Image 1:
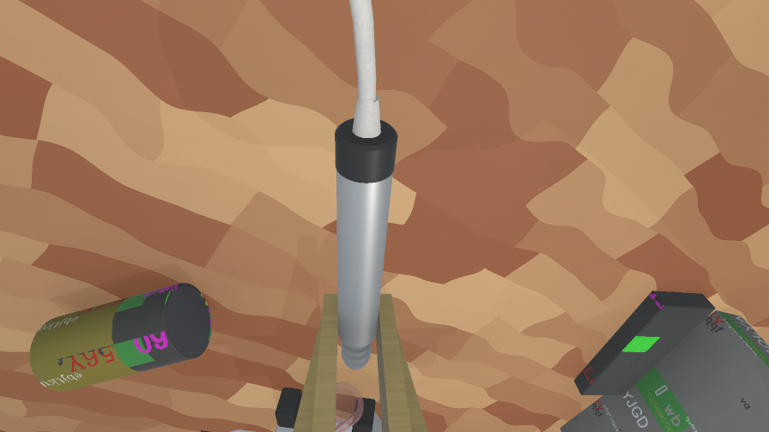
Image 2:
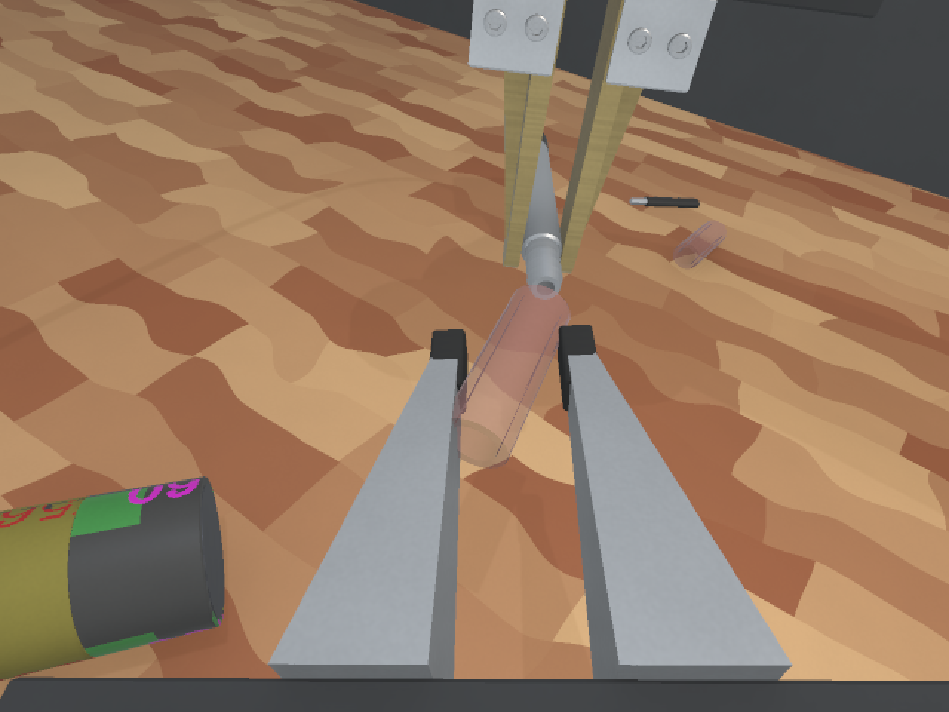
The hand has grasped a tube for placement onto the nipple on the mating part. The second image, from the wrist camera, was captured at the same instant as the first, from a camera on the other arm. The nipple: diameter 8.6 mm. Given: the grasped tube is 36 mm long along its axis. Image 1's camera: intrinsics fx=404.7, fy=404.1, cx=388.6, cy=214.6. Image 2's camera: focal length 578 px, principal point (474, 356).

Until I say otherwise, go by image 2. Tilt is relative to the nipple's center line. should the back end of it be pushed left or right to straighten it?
right

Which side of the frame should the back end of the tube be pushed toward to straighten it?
Right

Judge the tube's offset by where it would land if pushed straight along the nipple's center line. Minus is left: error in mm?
-2 mm

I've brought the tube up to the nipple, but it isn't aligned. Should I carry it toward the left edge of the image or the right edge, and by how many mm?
The right edge, 2 mm

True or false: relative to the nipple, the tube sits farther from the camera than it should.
False
